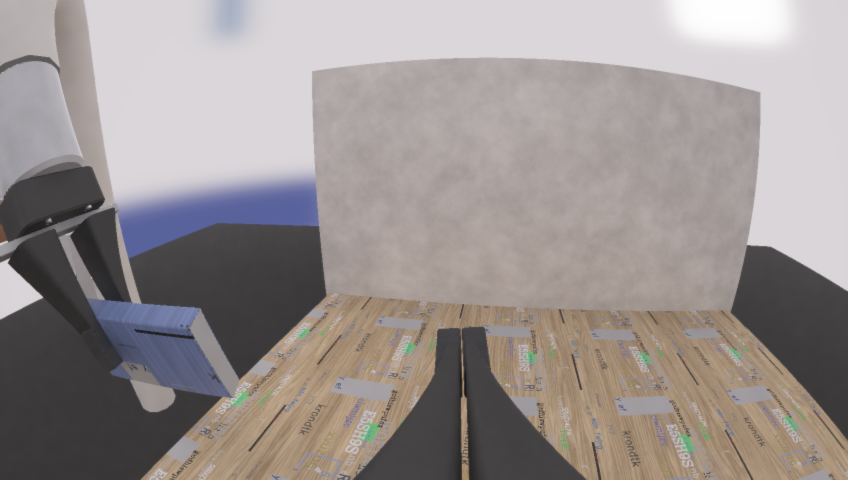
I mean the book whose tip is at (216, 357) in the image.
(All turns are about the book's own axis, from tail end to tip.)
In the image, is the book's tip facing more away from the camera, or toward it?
toward
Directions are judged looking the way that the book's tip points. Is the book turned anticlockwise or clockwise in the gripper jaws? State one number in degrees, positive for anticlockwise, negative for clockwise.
-17.8
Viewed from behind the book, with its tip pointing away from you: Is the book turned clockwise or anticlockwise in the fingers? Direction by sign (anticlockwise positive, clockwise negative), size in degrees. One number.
-17.8
